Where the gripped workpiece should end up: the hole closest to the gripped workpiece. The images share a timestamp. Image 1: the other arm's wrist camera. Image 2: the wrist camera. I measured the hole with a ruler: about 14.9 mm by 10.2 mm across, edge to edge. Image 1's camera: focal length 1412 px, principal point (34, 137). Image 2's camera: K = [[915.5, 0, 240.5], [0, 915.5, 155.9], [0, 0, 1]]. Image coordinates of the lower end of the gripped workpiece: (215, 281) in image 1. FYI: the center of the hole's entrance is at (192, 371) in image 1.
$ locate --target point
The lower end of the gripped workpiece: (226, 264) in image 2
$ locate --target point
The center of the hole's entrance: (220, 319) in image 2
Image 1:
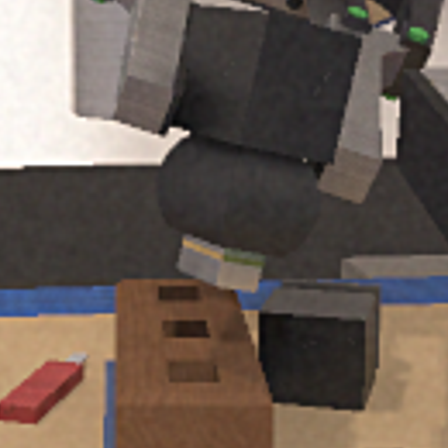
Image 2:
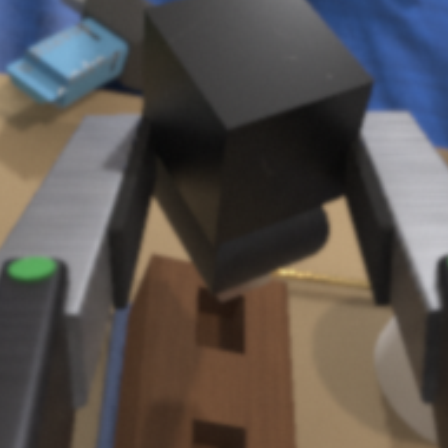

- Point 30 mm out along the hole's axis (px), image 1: (192, 226)
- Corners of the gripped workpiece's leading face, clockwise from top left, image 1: (178, 270), (215, 276), (254, 292), (215, 286)
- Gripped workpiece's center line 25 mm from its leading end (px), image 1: (244, 161)
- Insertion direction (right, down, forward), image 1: [0.01, 0.99, 0.14]
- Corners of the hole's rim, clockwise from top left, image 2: (197, 285), (244, 295), (245, 355), (195, 345)
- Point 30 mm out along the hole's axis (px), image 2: (271, 221)
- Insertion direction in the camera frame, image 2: [-0.32, 0.70, 0.64]
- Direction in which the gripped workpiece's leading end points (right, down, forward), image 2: [-0.09, 0.66, 0.74]
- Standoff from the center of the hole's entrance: 18.4 mm
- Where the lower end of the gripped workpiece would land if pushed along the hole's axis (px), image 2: (197, 322)
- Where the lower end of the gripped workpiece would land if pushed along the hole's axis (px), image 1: (215, 368)
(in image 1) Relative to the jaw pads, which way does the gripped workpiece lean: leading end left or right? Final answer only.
Right
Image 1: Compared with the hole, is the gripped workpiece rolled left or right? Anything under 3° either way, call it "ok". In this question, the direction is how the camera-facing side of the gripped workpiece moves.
Right
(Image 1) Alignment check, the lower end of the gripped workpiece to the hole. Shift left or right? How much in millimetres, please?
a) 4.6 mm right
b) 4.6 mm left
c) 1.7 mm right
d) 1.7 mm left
b
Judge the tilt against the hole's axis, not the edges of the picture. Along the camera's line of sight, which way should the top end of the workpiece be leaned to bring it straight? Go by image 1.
Toward the camera
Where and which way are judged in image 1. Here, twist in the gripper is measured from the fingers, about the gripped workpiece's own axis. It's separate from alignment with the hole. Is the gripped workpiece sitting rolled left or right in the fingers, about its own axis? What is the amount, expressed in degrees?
27.9° right
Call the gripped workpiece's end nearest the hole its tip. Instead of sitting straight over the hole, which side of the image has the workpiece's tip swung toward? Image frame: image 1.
Left
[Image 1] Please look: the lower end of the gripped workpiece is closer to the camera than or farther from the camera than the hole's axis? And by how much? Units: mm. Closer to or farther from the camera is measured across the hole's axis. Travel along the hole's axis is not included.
2.1 mm farther
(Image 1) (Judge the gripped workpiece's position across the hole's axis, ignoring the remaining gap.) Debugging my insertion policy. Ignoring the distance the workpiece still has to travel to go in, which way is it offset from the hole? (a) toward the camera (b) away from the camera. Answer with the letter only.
b
